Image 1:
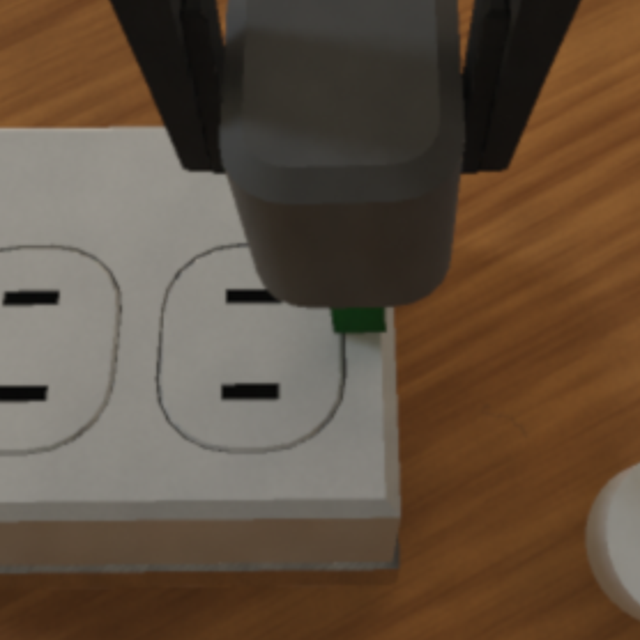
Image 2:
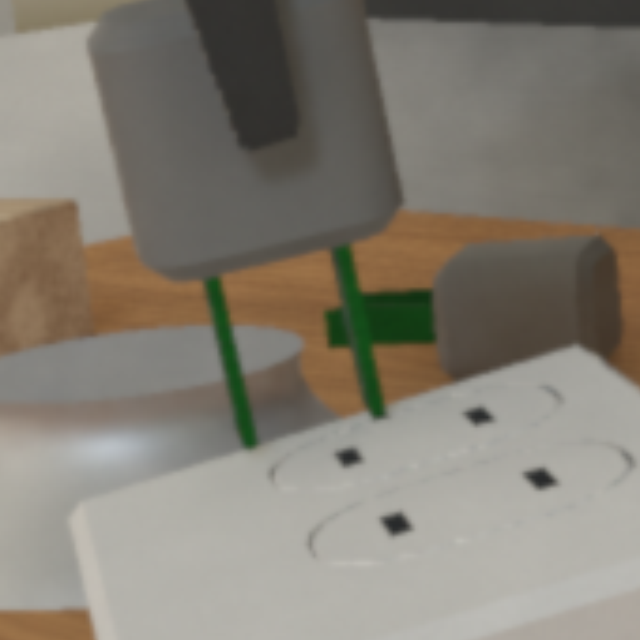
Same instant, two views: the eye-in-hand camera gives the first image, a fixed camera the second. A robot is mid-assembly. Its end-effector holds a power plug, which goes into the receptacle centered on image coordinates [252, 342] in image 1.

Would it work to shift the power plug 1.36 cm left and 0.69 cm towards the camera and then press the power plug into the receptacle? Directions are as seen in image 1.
No. Swing the power plug's tail end 3.2 degrees right and 3.5 degrees away from the camera, pivoting on its tip. Then make that move, and guide it straight in.
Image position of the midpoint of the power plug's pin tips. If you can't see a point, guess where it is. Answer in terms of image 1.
(359, 280)
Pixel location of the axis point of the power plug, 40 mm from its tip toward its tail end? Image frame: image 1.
(342, 78)
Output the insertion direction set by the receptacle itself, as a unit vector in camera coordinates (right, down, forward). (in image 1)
[0.00, 0.41, 0.91]
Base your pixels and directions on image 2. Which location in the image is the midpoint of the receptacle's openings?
(414, 436)
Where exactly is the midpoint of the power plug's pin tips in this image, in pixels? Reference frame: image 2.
(311, 427)
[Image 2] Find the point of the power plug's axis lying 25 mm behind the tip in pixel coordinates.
(257, 181)
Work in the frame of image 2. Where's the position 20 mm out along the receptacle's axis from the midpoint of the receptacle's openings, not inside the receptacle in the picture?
(355, 233)
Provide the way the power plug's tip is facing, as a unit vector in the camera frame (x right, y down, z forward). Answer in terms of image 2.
[0.23, 0.92, 0.30]
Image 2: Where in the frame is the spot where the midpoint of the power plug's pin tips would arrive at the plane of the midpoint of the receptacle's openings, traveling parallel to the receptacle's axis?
(314, 434)
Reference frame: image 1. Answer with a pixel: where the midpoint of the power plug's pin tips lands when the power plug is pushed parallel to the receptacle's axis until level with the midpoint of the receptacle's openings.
(359, 283)
